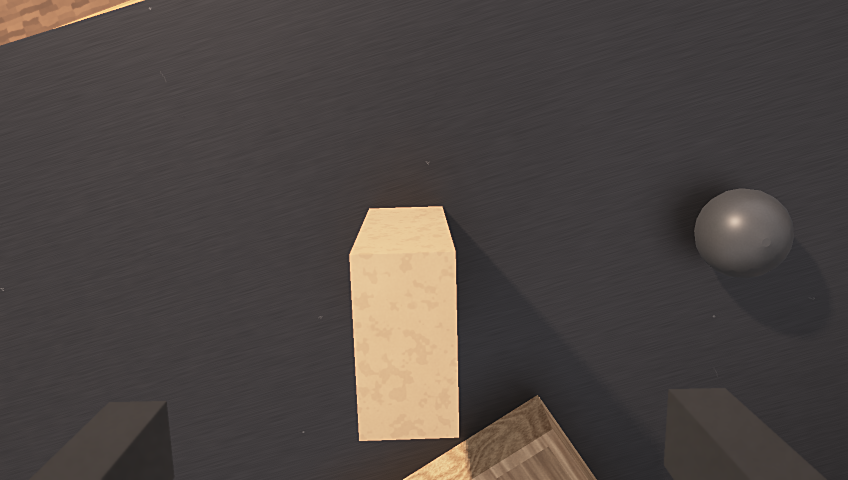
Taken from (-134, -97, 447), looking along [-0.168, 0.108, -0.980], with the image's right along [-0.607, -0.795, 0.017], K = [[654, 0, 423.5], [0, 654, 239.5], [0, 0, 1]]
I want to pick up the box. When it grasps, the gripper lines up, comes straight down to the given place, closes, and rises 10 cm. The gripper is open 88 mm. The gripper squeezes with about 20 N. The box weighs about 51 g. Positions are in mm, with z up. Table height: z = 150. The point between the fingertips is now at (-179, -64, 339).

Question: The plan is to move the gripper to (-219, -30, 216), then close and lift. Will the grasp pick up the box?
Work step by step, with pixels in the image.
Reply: Open fingertips: (294, 400) and (525, 395)
Their height above the table: 66 mm
Way in: clear.
The fingers overlap it by 30 mm from their tips.
Width at the pads: 32 mm
Once gripped, the pads press on it head-on.
Weight: about 51 g
Center of mass: (407, 305), 30 mm horizontally from the middle of where it's gripped
The pads can hold that.
Answer: Yes.
